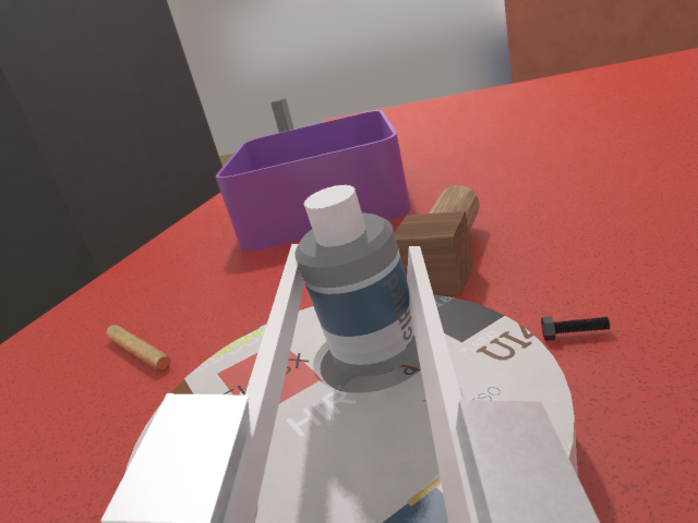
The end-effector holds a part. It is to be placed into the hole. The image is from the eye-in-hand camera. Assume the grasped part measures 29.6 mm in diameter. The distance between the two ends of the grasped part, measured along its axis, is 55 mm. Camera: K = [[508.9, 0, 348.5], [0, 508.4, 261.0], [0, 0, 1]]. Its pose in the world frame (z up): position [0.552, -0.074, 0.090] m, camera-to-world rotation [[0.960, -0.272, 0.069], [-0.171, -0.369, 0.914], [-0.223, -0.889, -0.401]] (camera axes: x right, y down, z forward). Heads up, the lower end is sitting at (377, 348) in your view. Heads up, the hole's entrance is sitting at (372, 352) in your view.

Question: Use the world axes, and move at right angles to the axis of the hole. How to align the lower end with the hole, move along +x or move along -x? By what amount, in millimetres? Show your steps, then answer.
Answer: Move right ≈ -2.1 mm, along [1.00, -0.08, 0.00]
Move to the far side ≈ 3.3 mm, along [0.08, 1.00, 0.00]
x: -2.1 × 1.0 + 3.3 × 0.08 = -1.8 mm
Final answer: -x, 1.8 mm
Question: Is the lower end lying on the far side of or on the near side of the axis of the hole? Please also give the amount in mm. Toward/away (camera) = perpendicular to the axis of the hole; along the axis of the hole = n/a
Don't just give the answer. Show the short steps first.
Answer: Lower end at (377, 348), hole at (372, 352)
Gap along the axis ≈ 3.1 mm
Pushed straight in, it lands at (379, 356)
Its miss has a component of 5.6 px to the near side
Scale that way ≈ 1.72 px/mm
Offset = 5.6 / 1.72 = 3.3 mm
Final answer: Near side, 3.3 mm
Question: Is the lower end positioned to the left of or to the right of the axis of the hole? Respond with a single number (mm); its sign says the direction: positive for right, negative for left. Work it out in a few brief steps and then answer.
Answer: Lower end at (377, 348), hole at (372, 352)
Gap along the axis ≈ 3.1 mm
Pushed straight in, it lands at (379, 356)
Its miss has a component of 6.3 px right
Scale that way ≈ 2.99 px/mm
Offset = 6.3 / 2.99 = 2.1 mm
Final answer: 2.1
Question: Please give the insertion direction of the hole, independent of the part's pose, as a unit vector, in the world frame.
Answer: [0.00, 0.00, -1.00]
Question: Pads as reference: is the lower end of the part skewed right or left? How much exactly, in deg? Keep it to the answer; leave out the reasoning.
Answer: Right, 16 degrees
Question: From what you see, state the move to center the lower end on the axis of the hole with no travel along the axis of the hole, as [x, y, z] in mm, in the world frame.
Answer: [-1.8, 3.4, 0.0]
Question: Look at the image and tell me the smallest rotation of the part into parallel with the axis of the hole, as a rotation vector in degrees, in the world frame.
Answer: [-4, 3, 0]
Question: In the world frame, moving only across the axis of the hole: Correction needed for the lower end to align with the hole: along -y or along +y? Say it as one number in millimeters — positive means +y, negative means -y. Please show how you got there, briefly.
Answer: Move right ≈ -2.1 mm, along [1.00, -0.08, 0.00]
Move to the far side ≈ 3.3 mm, along [0.08, 1.00, 0.00]
y: -2.1 × -0.08 + 3.3 × 1.0 = 3.5 mm
Final answer: 3.5
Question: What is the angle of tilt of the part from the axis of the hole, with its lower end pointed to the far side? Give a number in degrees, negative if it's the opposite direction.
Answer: 4
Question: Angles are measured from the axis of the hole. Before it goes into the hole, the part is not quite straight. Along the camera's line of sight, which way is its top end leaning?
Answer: Toward the camera
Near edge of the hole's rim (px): (380, 385)
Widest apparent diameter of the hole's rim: 110 px
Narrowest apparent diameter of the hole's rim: 63 px
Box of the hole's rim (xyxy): [319, 321, 426, 388]
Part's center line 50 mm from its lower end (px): (334, 213)
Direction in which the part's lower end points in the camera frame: [0.27, 0.84, 0.46]
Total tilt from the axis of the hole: 5 degrees
